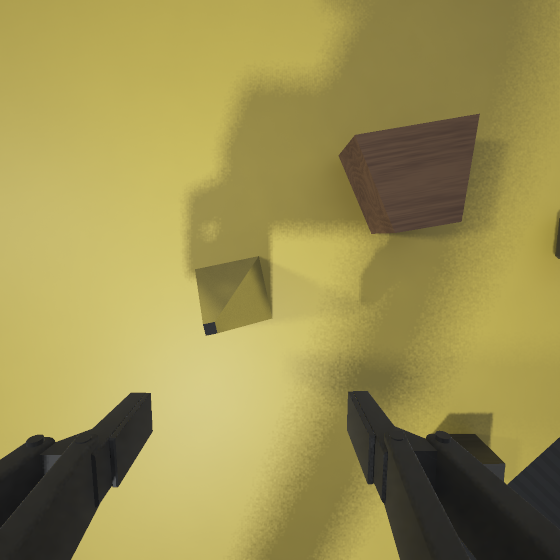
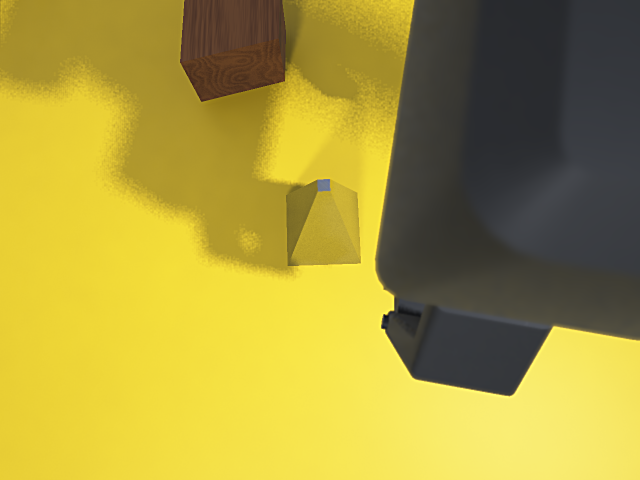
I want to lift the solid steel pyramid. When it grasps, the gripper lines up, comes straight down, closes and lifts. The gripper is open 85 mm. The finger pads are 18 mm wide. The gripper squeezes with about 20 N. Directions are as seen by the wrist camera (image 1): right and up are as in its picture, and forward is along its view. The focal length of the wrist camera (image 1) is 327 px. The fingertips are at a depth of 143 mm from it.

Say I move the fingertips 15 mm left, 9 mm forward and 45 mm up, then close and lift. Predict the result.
It's held firmly, and lifts cleanly.
